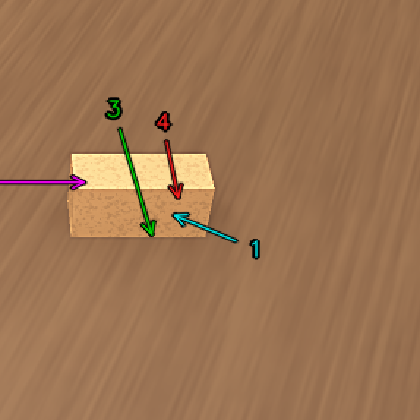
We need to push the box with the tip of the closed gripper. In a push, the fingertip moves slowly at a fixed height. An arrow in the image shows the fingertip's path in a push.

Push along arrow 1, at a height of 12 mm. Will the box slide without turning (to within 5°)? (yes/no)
no
